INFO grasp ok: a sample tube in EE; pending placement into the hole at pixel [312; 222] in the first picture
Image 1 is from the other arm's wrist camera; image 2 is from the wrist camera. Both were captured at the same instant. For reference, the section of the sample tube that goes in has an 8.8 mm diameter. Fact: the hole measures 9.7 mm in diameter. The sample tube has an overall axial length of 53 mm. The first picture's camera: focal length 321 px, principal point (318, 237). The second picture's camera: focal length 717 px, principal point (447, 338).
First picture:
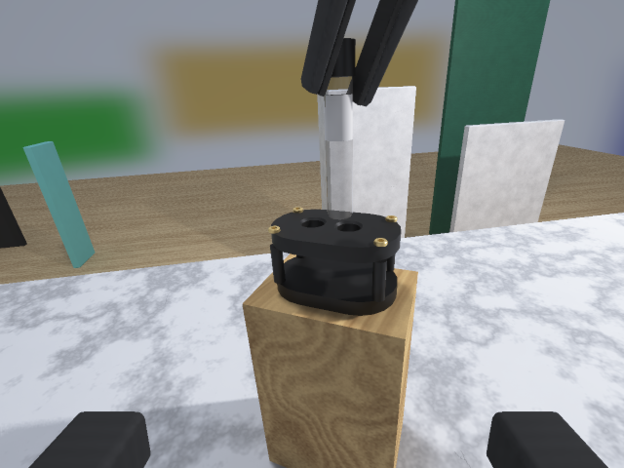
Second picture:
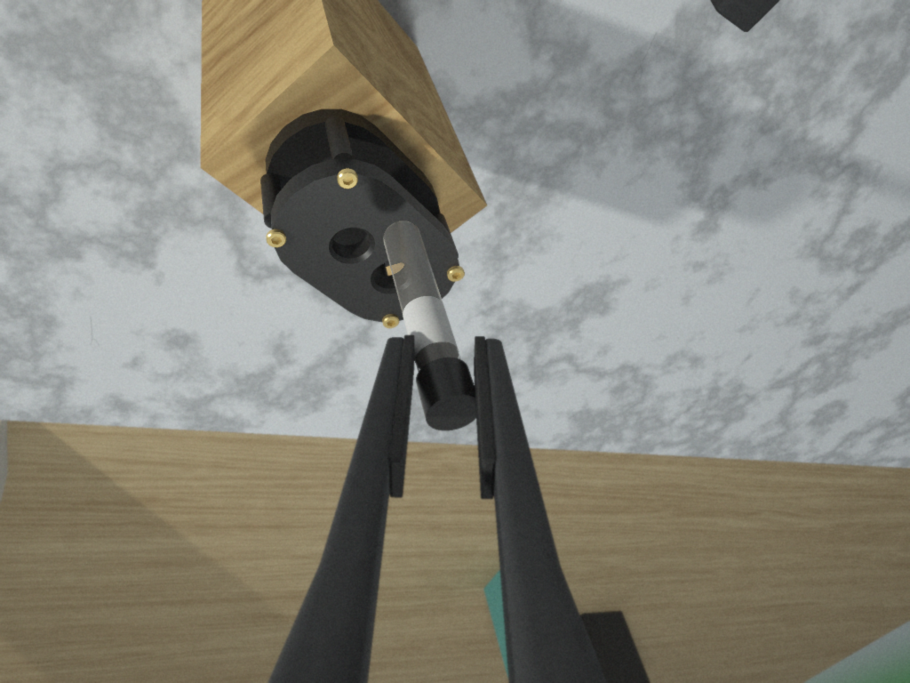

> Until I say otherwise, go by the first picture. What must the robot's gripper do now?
Shift the sample tube 11 mm left and 20 mm away from the camera. Then guide it straight in.
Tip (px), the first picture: (339, 215)
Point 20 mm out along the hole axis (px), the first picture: (310, 175)
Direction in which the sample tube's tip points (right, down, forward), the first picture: [0.04, 0.91, 0.42]
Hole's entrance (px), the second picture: (392, 277)
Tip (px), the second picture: (401, 234)
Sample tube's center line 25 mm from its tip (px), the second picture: (422, 307)
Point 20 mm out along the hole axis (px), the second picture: (406, 330)
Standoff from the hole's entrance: 10 mm
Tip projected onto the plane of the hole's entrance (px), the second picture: (393, 208)
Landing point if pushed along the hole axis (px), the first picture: (340, 241)
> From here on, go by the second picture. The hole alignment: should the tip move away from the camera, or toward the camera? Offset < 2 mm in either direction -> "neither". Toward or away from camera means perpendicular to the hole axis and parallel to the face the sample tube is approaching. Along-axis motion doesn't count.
Away
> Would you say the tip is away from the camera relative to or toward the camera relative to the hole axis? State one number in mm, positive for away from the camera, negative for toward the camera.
-22
